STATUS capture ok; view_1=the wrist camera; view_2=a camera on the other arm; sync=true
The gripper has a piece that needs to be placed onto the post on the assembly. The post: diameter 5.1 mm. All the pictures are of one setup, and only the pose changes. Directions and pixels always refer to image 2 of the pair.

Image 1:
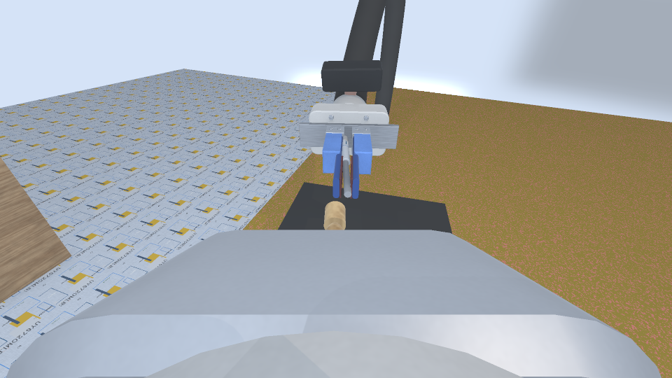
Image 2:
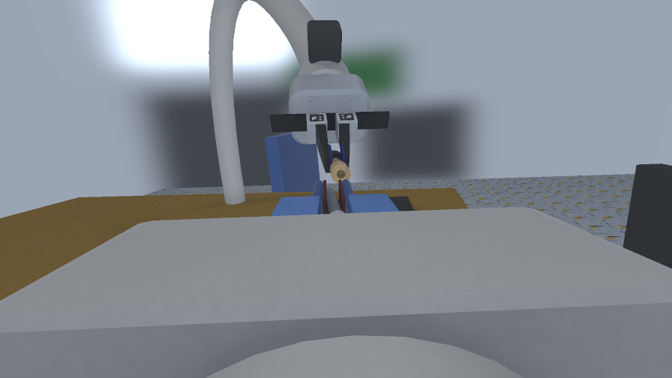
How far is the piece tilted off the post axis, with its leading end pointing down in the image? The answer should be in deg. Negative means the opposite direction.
0
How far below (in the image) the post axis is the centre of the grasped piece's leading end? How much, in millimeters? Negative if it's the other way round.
-5.5
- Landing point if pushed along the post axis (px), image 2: (345, 181)

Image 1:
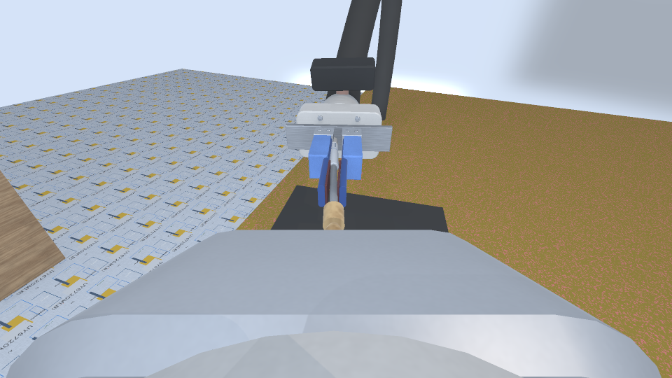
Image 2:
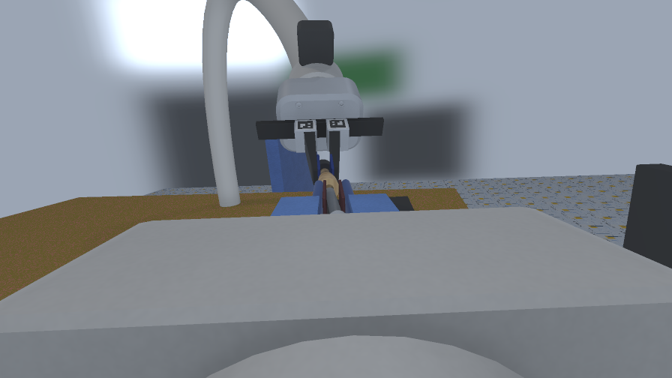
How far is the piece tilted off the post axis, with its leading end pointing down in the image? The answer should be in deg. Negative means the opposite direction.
0
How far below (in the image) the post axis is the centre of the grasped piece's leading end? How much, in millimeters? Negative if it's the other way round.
-0.1
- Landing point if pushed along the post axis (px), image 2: (329, 191)
